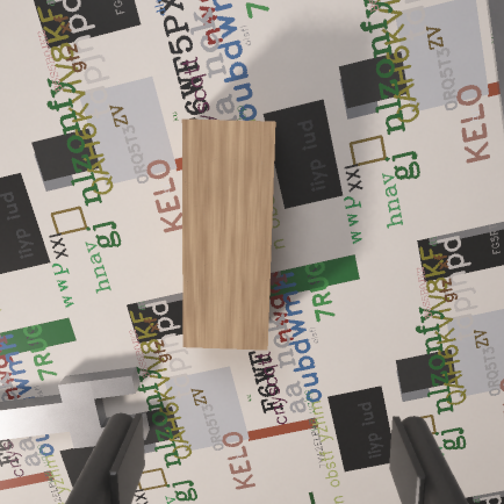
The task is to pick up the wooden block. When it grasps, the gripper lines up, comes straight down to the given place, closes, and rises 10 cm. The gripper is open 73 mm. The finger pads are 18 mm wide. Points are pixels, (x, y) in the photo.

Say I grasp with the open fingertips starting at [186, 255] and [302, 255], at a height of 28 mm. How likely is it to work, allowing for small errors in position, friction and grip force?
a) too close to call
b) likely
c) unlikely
a
